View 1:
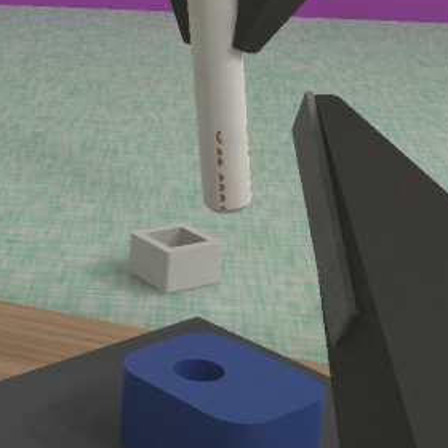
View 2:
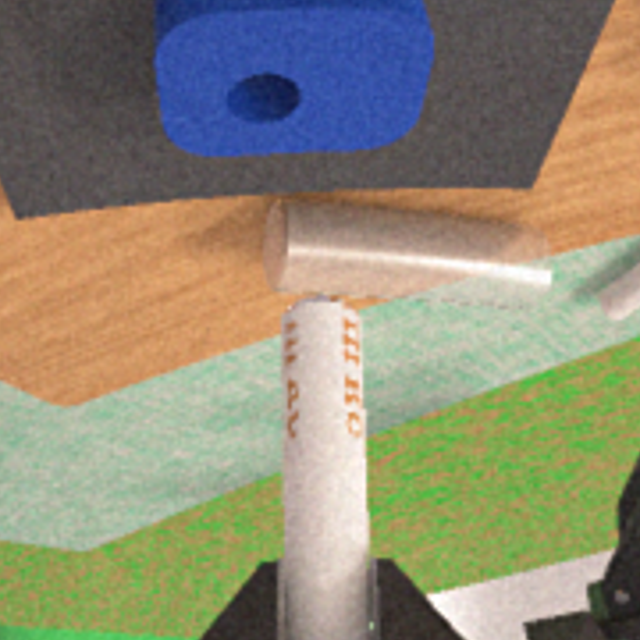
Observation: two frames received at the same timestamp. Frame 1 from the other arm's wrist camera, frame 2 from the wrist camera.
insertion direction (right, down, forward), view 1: [-0.01, 0.97, 0.26]
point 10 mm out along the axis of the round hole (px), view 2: (268, 141)
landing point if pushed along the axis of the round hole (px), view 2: (293, 94)
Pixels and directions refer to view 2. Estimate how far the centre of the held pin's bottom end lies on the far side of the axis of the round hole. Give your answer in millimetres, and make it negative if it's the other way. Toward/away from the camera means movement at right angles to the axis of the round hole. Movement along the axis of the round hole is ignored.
0
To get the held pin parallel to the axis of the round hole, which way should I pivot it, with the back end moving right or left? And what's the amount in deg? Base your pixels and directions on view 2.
5° right
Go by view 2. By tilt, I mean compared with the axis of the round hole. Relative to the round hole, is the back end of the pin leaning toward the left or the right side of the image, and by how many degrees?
Toward the left side, 5 degrees
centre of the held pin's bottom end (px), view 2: (320, 307)
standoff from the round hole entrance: 43 mm
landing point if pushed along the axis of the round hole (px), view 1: (216, 376)
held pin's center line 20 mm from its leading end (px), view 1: (222, 126)
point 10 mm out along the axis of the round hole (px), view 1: (201, 332)
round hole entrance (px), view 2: (263, 99)
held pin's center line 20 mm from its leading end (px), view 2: (323, 439)
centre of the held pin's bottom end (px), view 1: (228, 207)
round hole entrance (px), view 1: (199, 370)
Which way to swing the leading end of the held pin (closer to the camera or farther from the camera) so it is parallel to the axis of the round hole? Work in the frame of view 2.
farther
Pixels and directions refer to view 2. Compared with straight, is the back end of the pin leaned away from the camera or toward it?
Away from the camera
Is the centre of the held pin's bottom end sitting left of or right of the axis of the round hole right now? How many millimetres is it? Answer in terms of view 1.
4 mm right
